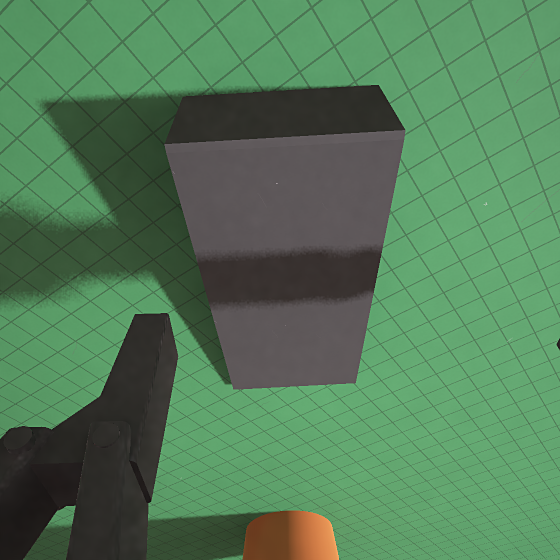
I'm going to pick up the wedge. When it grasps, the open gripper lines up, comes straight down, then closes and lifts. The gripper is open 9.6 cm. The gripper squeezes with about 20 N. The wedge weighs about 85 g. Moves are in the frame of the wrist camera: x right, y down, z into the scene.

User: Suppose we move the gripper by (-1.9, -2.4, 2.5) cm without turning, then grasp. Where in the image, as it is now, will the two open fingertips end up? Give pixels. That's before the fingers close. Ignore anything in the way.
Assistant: (129, 244) and (452, 235)

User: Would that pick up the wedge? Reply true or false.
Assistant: true

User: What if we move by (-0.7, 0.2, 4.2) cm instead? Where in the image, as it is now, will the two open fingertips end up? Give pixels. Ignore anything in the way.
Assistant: (180, 328) and (469, 319)

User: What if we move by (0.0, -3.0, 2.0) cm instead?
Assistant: (189, 223) and (524, 214)
